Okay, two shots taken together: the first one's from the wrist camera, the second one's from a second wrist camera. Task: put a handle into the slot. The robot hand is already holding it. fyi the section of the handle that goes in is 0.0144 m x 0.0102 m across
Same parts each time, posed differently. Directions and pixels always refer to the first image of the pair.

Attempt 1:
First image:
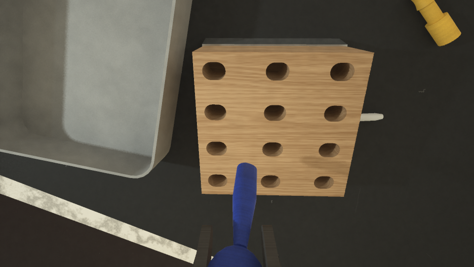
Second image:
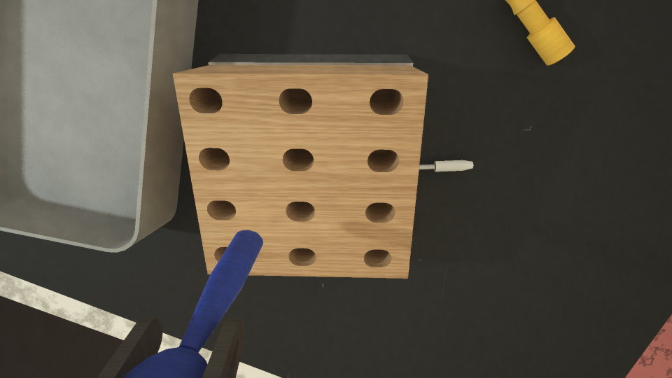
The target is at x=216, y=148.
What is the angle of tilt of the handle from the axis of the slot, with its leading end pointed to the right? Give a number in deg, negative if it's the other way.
2.9
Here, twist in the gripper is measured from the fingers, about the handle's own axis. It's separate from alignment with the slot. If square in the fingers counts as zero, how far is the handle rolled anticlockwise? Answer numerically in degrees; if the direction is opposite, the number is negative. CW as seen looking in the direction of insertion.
-15.4
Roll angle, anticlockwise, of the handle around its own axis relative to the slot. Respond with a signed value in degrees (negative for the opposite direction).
-15.5
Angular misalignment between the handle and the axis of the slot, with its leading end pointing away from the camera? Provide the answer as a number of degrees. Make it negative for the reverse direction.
-1.7
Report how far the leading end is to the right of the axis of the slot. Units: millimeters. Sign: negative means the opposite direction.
25.0
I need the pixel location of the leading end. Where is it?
x=247, y=166
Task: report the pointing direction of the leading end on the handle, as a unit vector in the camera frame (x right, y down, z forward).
[0.08, -0.42, 0.90]

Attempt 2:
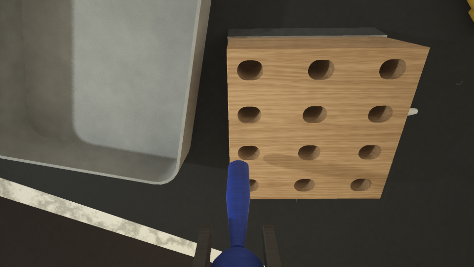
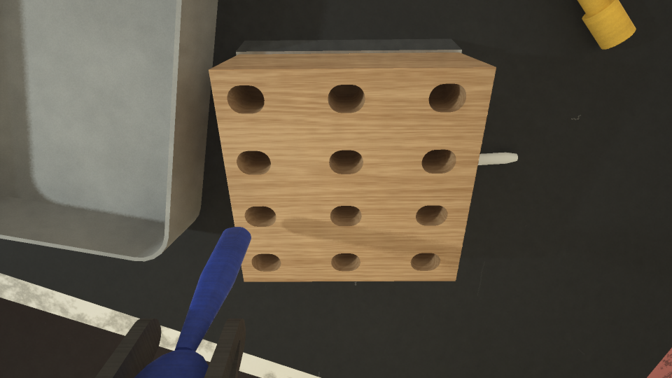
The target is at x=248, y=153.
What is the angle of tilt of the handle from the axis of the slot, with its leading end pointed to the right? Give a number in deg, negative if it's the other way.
0.5
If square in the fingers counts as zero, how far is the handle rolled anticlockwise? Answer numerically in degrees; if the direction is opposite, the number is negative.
0.0
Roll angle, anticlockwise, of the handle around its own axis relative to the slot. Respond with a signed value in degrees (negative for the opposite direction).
-0.5
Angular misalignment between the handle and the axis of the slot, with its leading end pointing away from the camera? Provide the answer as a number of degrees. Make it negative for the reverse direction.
0.3
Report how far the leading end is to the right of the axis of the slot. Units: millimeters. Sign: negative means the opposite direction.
-7.9
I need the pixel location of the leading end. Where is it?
x=238, y=163
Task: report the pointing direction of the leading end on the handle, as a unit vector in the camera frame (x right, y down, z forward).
[0.01, -0.46, 0.89]

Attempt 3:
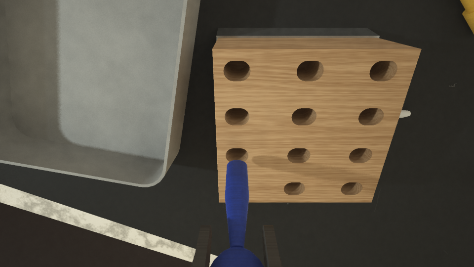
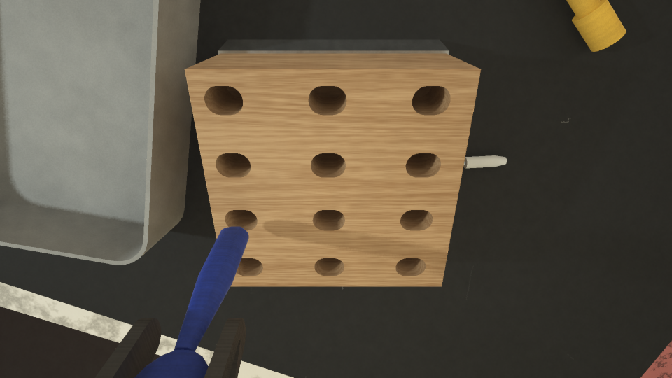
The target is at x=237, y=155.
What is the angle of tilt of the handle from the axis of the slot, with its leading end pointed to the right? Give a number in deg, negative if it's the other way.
0.0
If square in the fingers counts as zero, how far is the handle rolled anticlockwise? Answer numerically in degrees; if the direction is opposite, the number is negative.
0.0
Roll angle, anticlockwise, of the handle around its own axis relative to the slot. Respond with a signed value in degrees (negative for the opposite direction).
0.0
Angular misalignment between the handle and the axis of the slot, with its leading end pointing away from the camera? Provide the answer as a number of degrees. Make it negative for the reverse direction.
0.0
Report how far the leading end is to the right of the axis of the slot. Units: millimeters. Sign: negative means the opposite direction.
0.0
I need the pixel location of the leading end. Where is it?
x=237, y=163
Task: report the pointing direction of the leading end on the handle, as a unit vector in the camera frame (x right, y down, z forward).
[0.00, -0.46, 0.89]

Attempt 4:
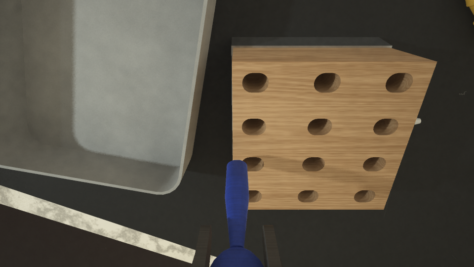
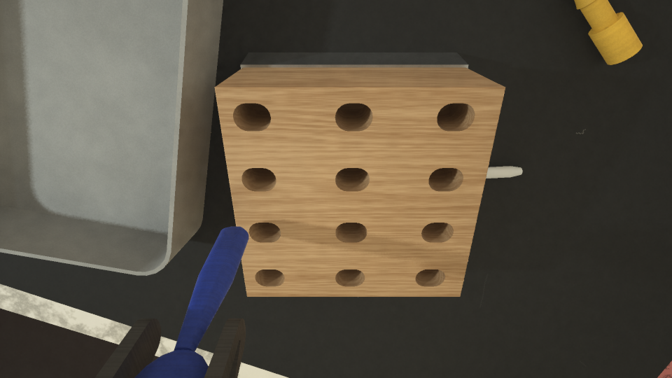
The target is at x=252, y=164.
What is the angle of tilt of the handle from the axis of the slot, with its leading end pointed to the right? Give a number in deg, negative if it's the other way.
0.0
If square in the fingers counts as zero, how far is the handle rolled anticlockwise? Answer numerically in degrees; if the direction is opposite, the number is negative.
0.0
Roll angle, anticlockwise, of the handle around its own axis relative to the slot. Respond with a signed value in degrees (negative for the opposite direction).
0.0
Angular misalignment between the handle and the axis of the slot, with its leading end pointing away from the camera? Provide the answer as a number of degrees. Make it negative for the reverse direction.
0.0
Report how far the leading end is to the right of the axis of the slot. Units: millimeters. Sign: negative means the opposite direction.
-11.5
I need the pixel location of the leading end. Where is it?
x=237, y=163
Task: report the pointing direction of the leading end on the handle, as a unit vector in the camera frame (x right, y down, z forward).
[0.00, -0.46, 0.89]

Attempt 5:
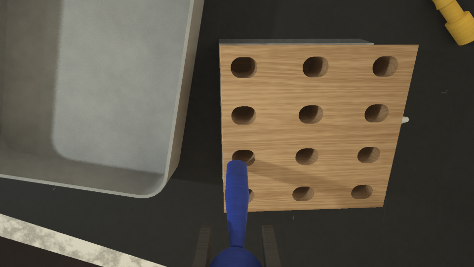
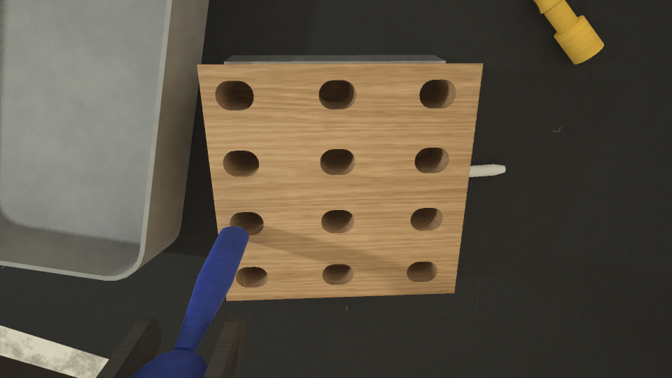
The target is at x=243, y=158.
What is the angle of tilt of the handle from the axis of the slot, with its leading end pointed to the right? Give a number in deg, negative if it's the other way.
4.0
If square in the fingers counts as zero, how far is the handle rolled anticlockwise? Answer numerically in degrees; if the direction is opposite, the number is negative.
-6.6
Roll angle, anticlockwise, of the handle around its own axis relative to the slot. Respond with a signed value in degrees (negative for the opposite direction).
-6.6
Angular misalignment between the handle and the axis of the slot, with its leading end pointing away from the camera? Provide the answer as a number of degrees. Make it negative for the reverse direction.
-7.8
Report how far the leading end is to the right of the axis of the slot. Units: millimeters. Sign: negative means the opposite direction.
-5.2
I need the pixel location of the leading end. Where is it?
x=236, y=163
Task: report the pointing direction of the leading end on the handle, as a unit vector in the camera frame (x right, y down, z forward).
[0.00, -0.46, 0.89]
